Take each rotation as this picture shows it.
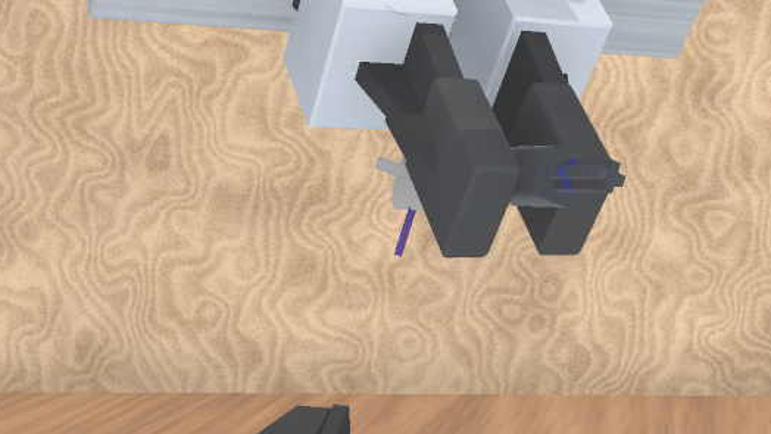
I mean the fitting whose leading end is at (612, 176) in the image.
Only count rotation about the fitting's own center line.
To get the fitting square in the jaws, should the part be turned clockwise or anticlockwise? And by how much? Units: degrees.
anticlockwise, 19°
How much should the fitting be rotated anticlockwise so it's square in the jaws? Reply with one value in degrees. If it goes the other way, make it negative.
19
